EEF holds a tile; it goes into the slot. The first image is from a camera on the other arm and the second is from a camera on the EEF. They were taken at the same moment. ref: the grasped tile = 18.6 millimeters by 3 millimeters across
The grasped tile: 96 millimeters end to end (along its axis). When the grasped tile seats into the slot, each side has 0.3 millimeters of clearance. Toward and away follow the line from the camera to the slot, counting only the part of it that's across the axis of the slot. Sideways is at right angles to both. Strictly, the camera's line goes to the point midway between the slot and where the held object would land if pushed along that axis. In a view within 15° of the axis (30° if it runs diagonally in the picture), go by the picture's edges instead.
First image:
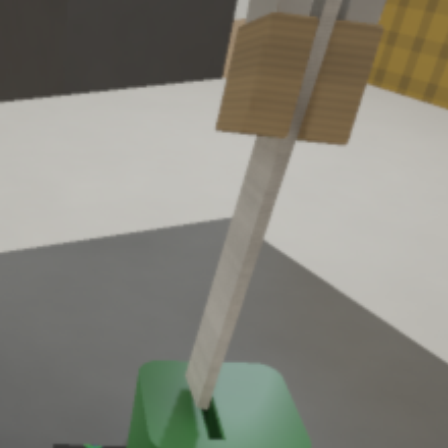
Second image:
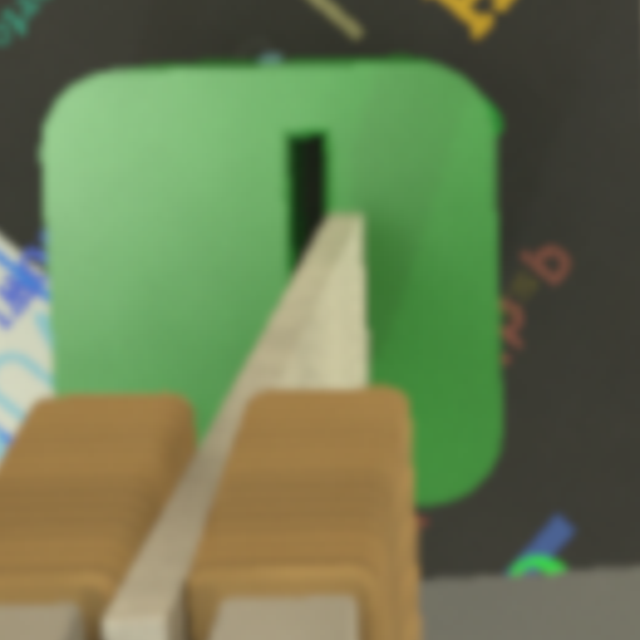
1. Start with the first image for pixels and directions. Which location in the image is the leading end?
[195, 392]
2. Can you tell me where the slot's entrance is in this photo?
[210, 416]
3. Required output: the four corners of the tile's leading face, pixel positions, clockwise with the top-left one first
[185, 376], [195, 377], [207, 409], [196, 408]
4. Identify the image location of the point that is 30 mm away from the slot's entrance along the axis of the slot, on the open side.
[234, 325]
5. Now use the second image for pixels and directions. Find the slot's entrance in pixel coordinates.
[309, 231]
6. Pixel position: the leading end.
[349, 307]
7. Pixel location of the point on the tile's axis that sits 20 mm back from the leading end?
[325, 365]
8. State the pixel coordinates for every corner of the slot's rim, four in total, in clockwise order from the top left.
[287, 135], [325, 133], [332, 327], [294, 329]
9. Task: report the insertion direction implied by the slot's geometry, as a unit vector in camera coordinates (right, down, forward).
[-0.14, -0.06, 0.99]
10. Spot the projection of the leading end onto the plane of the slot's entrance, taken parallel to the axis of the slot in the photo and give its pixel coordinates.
[349, 302]
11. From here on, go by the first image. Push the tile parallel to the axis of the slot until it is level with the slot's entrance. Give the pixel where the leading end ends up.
[193, 400]
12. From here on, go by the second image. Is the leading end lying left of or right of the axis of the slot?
Right
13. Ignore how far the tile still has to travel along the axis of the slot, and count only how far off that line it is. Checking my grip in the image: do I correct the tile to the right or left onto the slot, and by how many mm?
Left, 3.8 mm
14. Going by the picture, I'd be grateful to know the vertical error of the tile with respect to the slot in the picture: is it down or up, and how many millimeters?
Down, 7.2 mm
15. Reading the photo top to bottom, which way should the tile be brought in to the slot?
Toward the top
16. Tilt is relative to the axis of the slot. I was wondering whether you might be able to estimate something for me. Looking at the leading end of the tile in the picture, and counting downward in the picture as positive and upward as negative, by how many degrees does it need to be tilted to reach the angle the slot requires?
+7°
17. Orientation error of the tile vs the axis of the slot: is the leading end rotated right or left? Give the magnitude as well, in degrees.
Right, 6 deg
